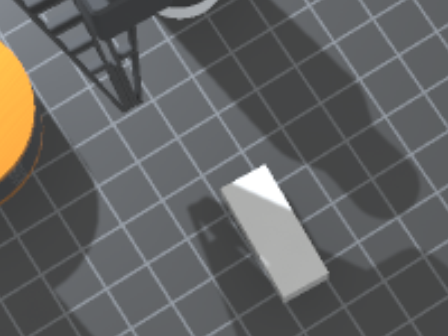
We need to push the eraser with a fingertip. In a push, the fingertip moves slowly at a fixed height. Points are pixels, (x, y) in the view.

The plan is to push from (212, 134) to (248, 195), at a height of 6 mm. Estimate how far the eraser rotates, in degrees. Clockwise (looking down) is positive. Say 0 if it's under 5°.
0
